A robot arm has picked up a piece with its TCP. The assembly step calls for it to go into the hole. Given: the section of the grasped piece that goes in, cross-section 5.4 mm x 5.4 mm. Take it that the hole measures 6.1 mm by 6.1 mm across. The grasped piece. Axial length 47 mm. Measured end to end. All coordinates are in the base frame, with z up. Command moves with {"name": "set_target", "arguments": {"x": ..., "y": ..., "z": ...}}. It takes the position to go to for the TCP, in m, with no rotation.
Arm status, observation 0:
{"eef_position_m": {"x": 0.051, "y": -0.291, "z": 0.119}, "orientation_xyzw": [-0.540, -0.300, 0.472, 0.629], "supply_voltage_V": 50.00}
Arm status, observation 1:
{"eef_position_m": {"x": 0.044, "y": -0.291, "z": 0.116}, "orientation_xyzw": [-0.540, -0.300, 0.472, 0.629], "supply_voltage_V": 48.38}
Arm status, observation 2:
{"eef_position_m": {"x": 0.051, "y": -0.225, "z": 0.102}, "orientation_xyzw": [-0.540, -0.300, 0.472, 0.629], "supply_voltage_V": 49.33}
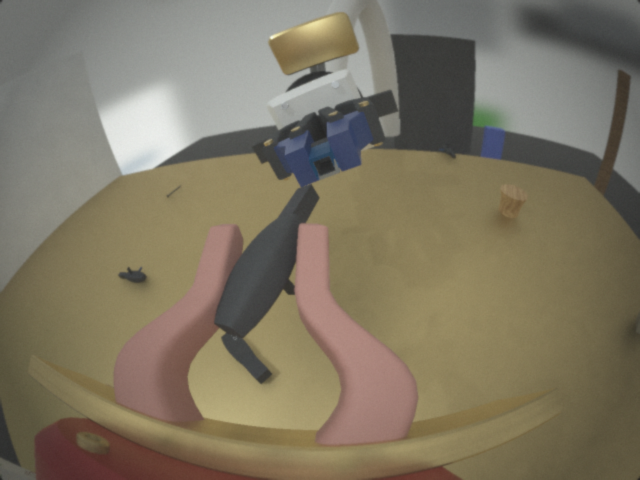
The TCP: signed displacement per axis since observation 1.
{"x": 0.007, "y": 0.066, "z": -0.014}
